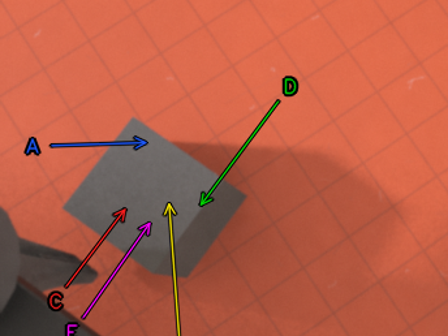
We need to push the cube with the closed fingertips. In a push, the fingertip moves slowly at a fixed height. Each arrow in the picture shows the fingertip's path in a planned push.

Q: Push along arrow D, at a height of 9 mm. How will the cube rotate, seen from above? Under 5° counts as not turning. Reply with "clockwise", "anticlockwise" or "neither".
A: clockwise
